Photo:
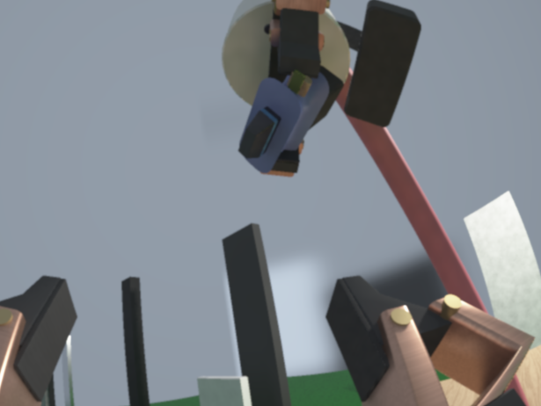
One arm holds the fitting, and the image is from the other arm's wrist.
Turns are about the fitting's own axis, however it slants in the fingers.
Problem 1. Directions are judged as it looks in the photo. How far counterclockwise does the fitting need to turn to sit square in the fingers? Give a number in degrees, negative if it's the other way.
14

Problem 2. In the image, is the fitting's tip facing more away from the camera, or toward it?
Toward

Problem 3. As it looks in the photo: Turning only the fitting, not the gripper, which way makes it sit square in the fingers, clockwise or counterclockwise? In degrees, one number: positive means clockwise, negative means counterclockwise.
-14

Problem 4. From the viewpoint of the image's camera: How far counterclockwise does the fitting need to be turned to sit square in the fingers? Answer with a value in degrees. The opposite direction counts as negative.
14
